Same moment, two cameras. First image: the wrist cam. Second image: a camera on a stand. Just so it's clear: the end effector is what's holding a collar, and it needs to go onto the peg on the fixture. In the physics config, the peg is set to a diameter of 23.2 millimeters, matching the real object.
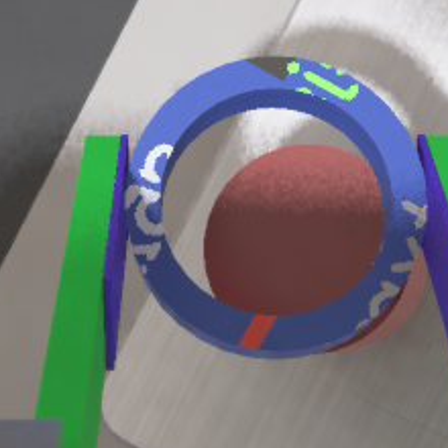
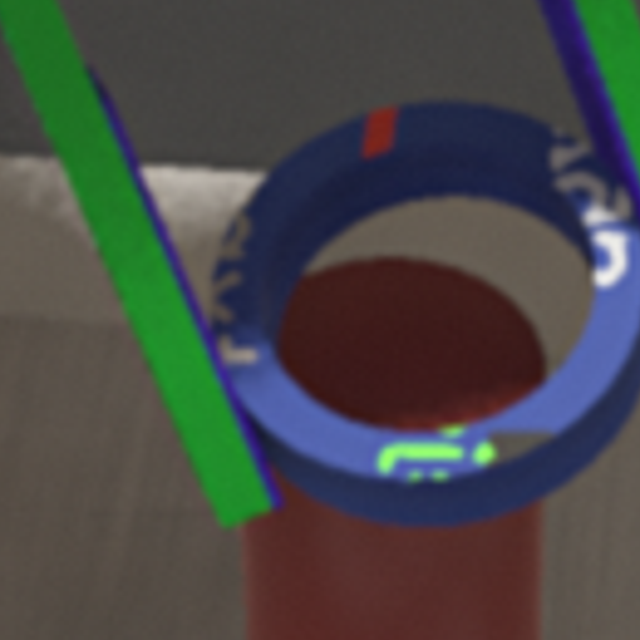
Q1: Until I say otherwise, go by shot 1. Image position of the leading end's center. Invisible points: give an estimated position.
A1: [273, 215]
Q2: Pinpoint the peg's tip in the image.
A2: [306, 248]
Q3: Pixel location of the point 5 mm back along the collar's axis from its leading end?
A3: [275, 205]
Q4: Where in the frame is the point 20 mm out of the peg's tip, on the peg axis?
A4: [280, 237]
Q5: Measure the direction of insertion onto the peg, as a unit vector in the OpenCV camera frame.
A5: [0.19, 0.10, 0.98]
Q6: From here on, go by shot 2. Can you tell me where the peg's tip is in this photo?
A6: [388, 371]
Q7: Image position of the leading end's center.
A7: [441, 338]
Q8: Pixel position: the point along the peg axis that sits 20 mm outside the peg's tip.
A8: [384, 180]
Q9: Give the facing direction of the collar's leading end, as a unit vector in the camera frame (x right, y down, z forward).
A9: [0.10, 0.50, 0.86]
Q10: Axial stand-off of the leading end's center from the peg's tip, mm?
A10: 6 mm
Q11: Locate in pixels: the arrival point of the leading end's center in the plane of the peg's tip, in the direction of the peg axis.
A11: [442, 392]
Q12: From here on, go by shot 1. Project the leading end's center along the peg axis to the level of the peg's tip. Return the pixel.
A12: [280, 219]
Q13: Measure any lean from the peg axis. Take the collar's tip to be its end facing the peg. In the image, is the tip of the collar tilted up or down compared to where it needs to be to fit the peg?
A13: down
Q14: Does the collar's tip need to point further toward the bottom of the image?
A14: No
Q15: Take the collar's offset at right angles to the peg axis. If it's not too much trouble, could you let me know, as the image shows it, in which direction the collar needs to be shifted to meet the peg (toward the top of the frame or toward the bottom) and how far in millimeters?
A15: Toward the bottom of the frame, 3 mm
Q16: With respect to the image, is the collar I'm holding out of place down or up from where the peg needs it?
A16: up
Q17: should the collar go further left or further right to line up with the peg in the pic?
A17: further right
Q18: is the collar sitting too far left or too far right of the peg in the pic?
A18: too far left
